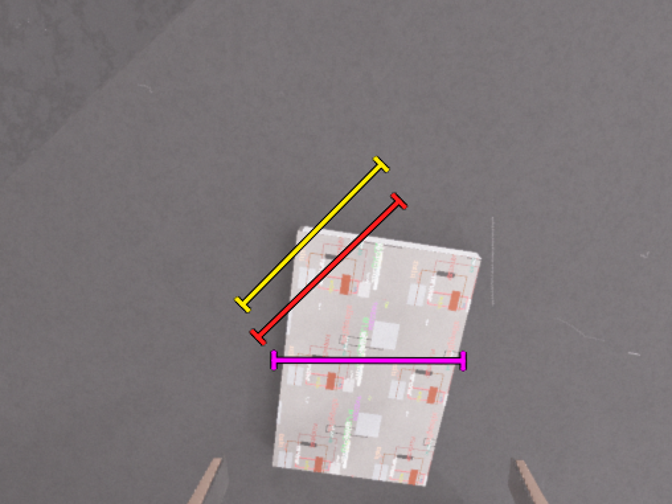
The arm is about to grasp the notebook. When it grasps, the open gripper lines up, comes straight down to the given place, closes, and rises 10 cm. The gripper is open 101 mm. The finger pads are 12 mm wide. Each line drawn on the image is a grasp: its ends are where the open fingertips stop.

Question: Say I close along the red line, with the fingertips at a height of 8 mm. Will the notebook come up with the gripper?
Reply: No.
